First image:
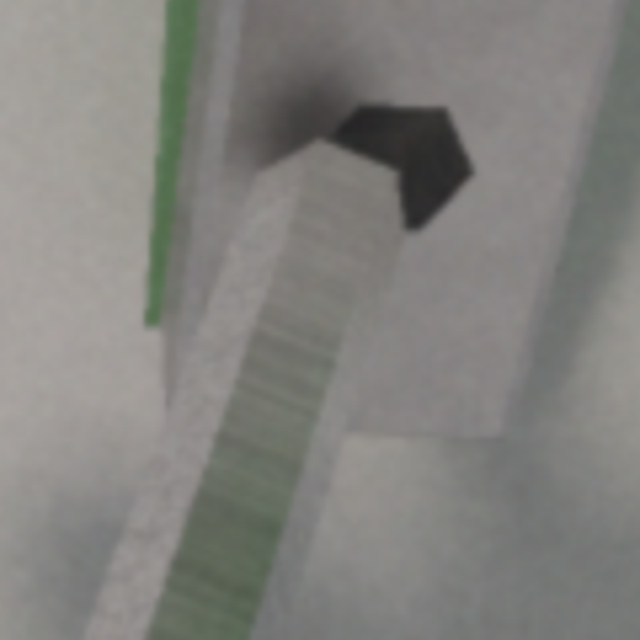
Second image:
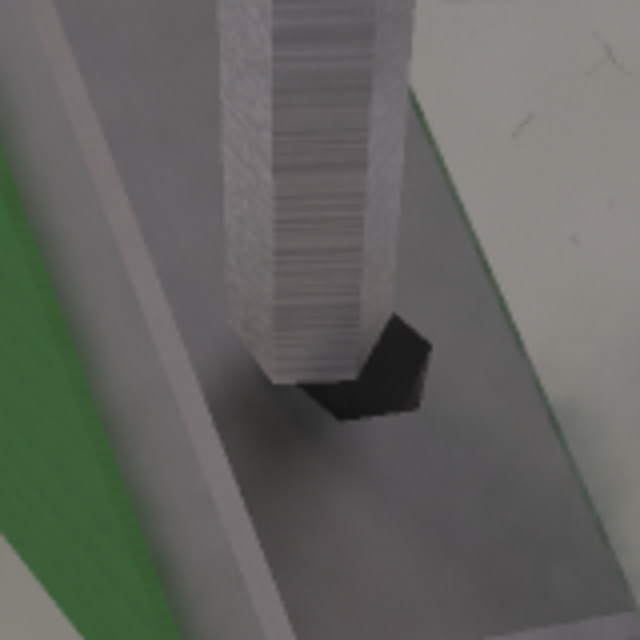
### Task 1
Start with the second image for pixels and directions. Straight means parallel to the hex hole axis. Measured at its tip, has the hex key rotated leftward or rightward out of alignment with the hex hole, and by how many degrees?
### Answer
Rightward, 8°
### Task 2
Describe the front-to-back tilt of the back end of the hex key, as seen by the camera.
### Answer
Leaning toward the camera
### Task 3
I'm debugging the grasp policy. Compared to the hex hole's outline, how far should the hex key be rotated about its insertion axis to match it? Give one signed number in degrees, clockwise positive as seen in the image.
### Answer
-14°
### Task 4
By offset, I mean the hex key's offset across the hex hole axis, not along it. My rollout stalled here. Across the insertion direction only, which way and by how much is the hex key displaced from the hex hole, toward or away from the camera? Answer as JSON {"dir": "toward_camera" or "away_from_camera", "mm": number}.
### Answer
{"dir": "toward_camera", "mm": 2}
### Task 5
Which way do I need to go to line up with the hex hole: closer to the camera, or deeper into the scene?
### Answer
Deeper into the scene.
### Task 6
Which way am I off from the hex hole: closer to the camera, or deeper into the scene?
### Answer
Closer to the camera.
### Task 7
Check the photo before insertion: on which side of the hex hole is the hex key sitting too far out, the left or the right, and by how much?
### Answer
The left, 3 mm
